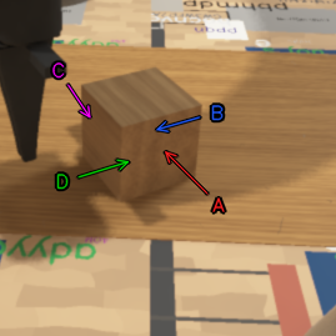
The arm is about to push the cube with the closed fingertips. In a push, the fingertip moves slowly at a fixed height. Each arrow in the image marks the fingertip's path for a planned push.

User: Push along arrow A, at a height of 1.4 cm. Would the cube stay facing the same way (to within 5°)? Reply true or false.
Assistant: false
